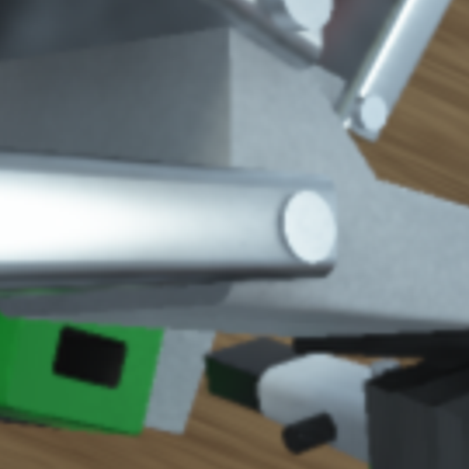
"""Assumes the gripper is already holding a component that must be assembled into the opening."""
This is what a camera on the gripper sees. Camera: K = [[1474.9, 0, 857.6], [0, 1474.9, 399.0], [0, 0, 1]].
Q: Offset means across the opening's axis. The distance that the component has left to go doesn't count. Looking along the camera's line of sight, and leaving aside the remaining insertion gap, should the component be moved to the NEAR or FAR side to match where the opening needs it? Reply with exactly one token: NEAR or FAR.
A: NEAR
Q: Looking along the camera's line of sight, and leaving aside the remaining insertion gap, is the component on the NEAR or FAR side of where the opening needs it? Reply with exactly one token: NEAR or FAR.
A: FAR
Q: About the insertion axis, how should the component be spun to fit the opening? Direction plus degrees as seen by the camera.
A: CW 30°
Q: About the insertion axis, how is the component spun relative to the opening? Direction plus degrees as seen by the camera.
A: CCW 30°
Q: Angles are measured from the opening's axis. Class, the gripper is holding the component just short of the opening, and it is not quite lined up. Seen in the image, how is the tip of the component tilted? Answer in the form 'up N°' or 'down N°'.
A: up 11°
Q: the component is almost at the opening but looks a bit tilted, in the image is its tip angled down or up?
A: its tip is angled up.
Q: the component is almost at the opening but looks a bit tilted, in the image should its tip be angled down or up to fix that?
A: its tip should be angled down.
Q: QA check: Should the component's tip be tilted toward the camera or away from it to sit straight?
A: The tip should be tilted 5° toward the camera.
